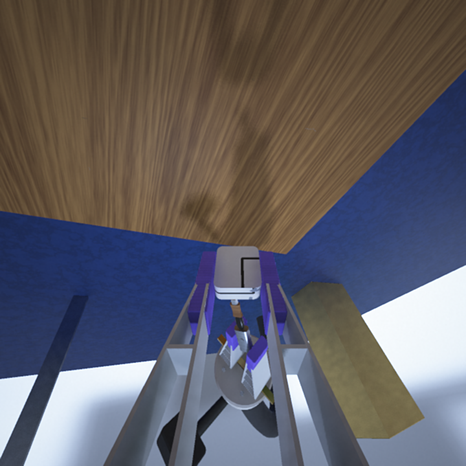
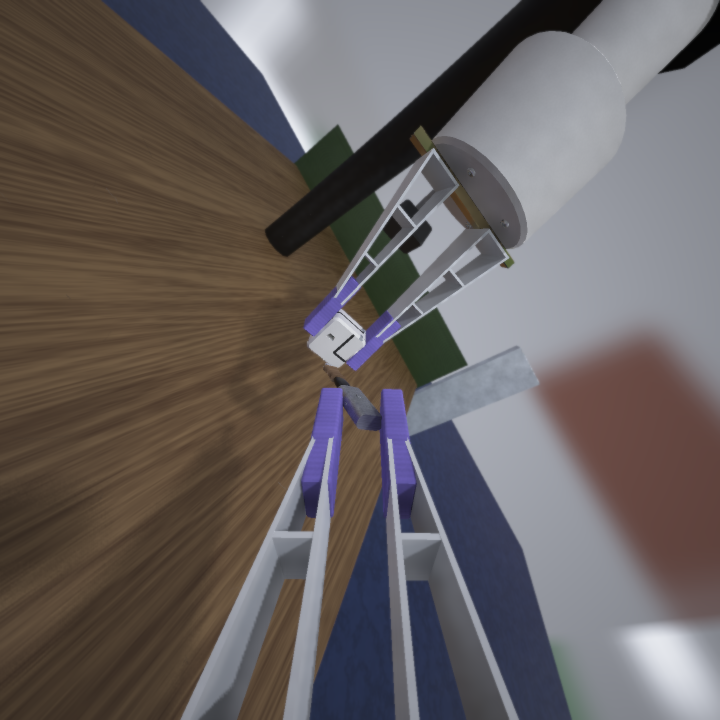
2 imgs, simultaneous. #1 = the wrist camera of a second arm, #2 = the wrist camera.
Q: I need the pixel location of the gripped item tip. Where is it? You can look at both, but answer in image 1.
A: (233, 298)

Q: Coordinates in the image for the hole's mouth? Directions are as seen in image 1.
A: (228, 281)

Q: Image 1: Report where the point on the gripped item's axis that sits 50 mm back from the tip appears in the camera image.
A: (245, 343)

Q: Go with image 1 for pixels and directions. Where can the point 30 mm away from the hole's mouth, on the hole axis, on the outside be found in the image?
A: (229, 301)

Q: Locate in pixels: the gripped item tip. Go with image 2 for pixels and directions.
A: (327, 365)

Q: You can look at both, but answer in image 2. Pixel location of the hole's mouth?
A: (331, 336)

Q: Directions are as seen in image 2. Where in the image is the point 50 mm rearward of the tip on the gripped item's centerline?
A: (363, 413)

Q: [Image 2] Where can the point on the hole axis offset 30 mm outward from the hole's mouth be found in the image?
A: (324, 362)

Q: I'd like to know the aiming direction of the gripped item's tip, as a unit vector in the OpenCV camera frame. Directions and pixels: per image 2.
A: [-0.42, -0.36, 0.83]

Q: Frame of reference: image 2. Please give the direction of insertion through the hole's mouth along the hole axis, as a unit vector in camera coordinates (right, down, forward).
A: [0.00, -0.53, 0.85]

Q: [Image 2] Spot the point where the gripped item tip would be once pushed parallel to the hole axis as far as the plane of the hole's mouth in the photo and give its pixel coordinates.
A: (333, 340)

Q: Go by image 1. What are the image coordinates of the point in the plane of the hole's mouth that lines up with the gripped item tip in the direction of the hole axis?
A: (232, 280)

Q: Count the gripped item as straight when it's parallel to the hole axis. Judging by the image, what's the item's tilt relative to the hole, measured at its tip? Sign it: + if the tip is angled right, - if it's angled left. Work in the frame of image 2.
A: -21.9°

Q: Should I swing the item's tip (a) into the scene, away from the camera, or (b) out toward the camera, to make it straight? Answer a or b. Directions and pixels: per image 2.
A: b

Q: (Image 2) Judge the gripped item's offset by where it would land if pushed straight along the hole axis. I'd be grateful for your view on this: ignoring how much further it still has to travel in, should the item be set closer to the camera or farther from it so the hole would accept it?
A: closer

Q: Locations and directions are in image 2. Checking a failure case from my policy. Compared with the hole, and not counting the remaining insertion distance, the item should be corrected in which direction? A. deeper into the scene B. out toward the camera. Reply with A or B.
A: B

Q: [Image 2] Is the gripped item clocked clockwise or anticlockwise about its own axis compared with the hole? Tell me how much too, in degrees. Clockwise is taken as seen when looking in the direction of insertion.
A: Unclear from this view: probably between 10.0 deg clockwise and 23.0 deg anticlockwise. I'd look again from closer, or from another side.

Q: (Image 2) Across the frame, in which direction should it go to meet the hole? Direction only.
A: left

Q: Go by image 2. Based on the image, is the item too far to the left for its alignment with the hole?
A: No
